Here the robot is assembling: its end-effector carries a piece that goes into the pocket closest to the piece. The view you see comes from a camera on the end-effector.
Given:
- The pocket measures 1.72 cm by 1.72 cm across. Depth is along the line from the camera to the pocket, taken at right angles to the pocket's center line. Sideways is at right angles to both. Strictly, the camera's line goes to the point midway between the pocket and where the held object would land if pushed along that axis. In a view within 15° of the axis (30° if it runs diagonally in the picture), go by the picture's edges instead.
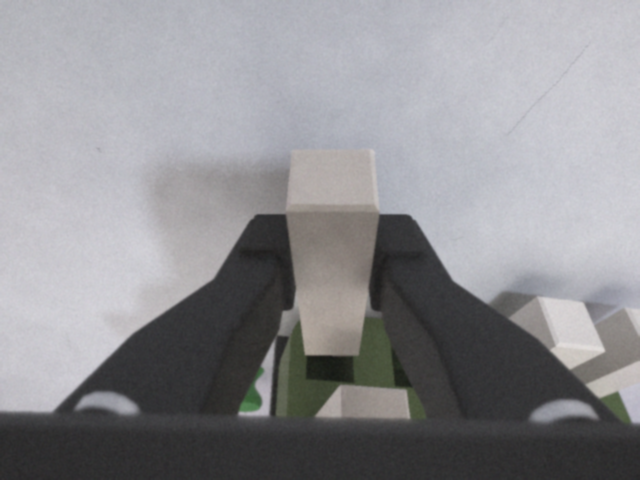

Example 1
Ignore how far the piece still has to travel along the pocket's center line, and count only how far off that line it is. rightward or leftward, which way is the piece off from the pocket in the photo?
leftward

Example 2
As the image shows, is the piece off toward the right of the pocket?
No

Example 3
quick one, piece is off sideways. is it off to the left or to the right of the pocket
to the left

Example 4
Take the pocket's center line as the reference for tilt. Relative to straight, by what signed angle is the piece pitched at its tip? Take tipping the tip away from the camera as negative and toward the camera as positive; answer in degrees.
-8°

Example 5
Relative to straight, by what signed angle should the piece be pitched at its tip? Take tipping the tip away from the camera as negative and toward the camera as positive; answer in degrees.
+8°

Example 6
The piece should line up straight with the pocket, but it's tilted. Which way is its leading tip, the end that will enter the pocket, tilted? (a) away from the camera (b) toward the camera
a

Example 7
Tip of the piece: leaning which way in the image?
Right

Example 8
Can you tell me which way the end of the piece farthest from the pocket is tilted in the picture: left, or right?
Left
